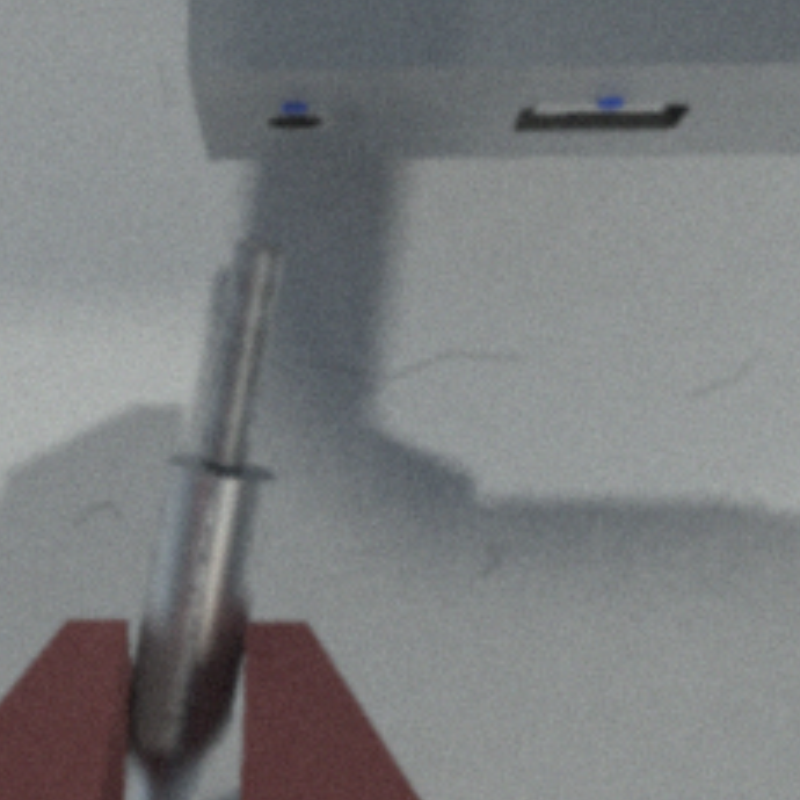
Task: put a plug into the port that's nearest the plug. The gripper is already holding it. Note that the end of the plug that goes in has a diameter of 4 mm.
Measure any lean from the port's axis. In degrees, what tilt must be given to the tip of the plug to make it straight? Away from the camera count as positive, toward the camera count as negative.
+14°
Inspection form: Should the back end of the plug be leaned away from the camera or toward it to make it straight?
The back end should be leaned 14° toward the camera.
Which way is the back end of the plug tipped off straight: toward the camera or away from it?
The back end is tipped away from the camera.
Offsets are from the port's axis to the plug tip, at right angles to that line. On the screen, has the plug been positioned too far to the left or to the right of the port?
It has been positioned too far to the left.
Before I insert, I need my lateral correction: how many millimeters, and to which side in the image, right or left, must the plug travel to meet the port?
3 mm, right
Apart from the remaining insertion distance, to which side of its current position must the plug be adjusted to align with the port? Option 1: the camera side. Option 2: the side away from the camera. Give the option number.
2
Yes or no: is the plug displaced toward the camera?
Yes
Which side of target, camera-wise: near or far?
Near.
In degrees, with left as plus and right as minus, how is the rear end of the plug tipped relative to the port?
+10°
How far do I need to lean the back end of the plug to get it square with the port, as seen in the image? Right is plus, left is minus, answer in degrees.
10°
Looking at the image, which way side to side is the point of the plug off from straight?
Right
